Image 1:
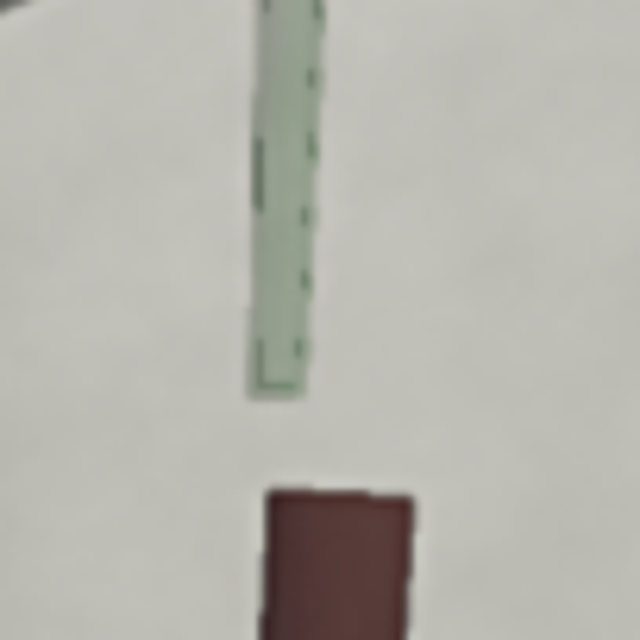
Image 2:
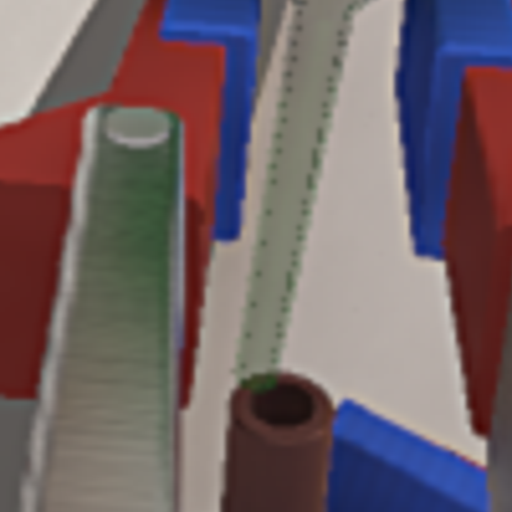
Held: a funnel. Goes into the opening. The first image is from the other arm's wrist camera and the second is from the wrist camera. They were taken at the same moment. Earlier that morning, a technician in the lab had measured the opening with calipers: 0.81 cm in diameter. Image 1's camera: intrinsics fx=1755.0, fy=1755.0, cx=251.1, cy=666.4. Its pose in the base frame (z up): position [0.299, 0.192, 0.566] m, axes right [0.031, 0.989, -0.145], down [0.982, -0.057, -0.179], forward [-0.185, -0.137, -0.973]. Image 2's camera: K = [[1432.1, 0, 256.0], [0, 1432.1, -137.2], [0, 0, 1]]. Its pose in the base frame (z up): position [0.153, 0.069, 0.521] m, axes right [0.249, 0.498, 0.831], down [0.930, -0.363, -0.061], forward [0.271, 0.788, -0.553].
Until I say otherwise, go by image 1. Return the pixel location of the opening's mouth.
(341, 490)
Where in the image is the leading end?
(277, 397)
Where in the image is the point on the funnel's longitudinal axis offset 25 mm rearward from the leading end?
(287, 80)
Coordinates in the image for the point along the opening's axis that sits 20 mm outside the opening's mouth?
(356, 242)
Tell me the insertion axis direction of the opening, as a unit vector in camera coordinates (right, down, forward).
[-0.05, 0.99, 0.13]
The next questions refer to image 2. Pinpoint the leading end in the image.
(255, 376)
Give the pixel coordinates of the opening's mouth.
(282, 404)
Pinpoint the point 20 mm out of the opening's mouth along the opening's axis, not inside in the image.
(295, 257)
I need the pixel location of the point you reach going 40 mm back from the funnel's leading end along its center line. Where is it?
(312, 68)
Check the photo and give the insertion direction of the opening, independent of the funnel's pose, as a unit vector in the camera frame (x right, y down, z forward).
[-0.07, 0.95, 0.32]
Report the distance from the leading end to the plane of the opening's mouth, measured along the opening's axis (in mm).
7 mm
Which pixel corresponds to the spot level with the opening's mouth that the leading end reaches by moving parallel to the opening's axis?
(250, 429)
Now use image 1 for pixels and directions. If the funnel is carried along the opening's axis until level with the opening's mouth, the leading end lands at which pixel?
(273, 486)
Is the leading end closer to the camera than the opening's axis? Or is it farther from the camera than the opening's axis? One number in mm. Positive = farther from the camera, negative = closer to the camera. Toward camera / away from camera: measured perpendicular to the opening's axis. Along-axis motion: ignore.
1
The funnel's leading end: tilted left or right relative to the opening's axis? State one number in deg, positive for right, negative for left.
1
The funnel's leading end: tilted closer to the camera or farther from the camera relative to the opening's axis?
farther
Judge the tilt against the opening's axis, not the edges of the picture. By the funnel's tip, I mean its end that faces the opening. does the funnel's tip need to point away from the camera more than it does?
no
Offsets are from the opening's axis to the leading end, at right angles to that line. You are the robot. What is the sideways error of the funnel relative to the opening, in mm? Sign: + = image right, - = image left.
-6 mm
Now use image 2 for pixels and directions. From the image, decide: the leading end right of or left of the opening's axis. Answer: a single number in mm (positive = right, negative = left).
-3
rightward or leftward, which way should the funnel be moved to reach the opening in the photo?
rightward
